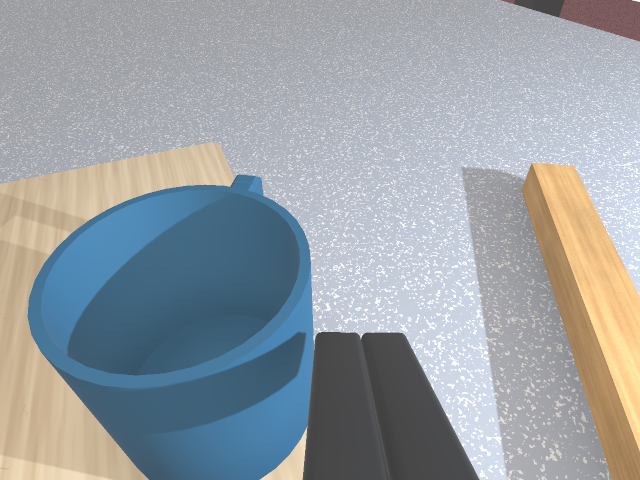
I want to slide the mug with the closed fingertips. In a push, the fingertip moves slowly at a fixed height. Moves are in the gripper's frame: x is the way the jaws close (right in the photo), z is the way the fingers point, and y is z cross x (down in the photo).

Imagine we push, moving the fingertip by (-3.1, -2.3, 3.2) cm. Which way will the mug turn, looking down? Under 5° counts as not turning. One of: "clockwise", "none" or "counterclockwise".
counterclockwise
